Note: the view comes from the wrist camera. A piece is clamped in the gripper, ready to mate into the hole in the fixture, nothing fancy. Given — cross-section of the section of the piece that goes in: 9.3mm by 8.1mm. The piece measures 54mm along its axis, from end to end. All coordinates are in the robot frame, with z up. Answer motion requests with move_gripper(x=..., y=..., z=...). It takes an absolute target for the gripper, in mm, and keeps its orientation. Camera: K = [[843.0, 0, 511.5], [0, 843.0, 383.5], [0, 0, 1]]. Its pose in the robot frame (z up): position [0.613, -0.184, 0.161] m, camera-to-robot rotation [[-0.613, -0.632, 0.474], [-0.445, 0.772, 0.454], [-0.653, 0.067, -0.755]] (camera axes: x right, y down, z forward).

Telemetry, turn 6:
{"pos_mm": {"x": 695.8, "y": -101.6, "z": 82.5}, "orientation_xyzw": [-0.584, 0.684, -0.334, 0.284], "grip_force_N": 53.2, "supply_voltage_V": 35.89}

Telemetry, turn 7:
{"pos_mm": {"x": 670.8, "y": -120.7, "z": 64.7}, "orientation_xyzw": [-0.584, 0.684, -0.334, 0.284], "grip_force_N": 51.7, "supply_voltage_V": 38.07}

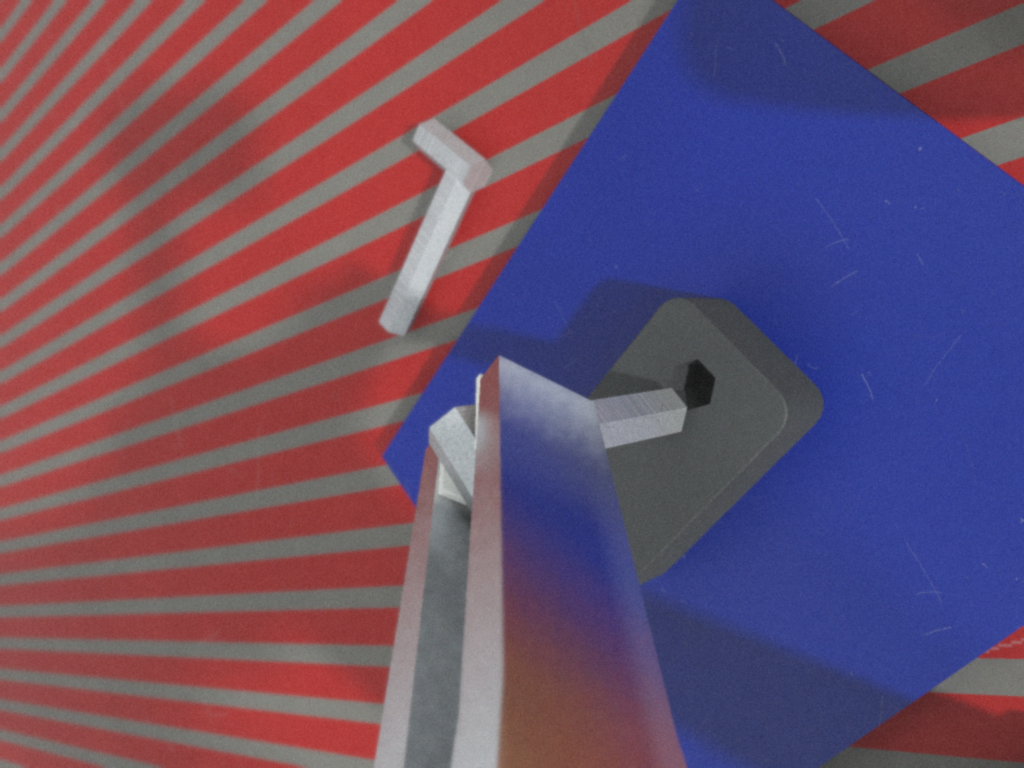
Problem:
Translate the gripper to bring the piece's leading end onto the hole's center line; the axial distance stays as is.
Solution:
move_gripper(x=670.8, y=-126.9, z=64.7)

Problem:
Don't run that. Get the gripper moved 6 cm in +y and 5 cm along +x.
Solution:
move_gripper(x=720.8, y=-60.7, z=64.7)

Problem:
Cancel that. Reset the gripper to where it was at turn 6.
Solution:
move_gripper(x=695.8, y=-101.6, z=82.5)
